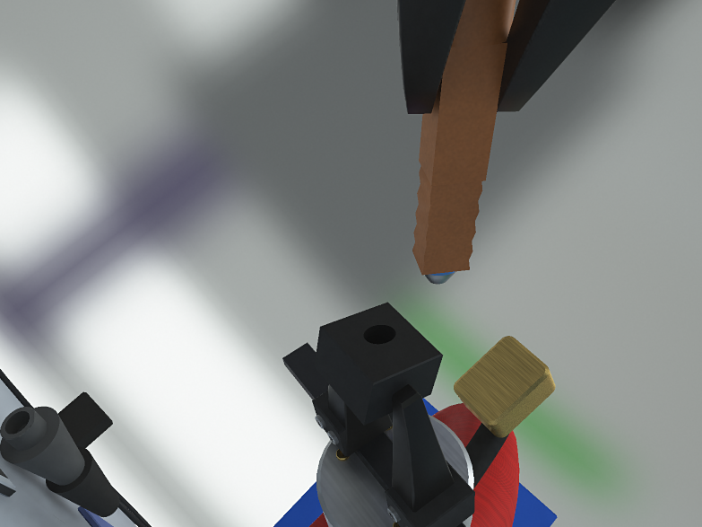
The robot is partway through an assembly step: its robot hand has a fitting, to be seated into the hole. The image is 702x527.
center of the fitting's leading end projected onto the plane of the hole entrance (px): [417, 355]
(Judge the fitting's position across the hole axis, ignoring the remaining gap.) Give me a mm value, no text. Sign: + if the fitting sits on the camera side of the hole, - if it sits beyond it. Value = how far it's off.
4.6
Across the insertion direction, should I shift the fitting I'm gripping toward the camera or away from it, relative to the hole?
I should shift it away from the camera.
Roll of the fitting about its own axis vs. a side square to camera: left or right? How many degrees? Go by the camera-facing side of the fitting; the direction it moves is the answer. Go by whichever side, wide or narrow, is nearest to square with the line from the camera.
right, 20°
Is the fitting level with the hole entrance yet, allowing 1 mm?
no
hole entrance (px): [379, 334]
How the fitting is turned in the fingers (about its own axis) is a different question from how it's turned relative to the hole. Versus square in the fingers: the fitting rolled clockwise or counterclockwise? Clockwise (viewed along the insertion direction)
counterclockwise
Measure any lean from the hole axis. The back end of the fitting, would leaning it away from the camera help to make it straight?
Yes
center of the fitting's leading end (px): [438, 279]
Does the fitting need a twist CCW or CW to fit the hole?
It needs a 25° twist CCW.
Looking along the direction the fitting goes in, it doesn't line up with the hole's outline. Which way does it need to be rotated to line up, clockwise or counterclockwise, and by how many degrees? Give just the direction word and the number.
counterclockwise 25
